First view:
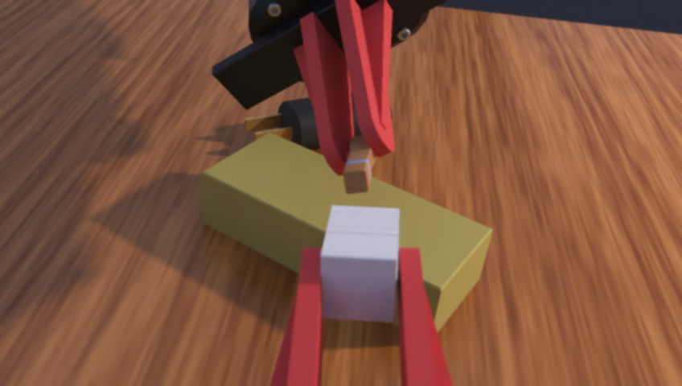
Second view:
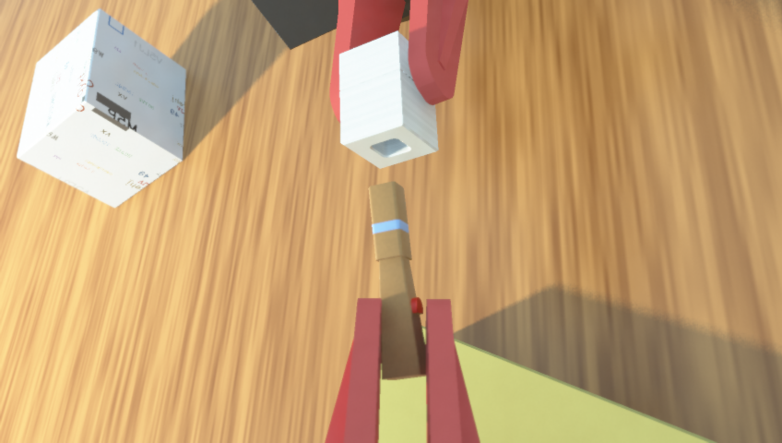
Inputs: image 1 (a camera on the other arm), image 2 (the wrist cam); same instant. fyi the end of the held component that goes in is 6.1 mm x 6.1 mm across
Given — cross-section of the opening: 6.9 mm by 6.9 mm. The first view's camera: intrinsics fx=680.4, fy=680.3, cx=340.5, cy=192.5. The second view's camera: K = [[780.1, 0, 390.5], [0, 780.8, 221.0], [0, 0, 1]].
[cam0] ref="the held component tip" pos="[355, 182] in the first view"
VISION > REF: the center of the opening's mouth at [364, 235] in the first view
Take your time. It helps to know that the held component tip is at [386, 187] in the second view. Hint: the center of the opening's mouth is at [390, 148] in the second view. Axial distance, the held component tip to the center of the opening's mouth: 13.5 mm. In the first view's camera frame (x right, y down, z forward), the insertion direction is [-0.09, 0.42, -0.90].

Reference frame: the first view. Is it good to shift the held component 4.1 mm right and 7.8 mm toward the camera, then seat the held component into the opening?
Not yet. That move goes the wrong way. Tilt the held component's tail end 7 deg toward the camera, pivoting on its tip. Turn it 10 deg counterclockwise, as seen from its tail end. Shift the held component 4.1 mm right and 7.8 mm away from the camera. Then push it straight in.

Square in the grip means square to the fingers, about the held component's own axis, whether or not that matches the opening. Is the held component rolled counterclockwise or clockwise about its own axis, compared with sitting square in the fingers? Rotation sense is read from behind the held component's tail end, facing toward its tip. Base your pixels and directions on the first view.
Counterclockwise
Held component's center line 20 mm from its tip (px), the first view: [360, 162]
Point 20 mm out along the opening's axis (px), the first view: [369, 200]
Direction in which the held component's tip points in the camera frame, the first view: [-0.09, 0.30, -0.95]
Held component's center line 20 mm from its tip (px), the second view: [396, 280]
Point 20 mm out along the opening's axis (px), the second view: [394, 230]
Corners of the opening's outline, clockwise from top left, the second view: [369, 146], [395, 138], [411, 149], [385, 157]
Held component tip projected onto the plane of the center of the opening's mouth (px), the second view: [383, 130]
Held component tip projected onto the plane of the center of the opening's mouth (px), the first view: [351, 205]

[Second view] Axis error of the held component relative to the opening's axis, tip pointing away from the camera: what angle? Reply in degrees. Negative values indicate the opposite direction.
-7

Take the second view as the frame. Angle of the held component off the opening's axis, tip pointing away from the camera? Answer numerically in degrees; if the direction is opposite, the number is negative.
-7
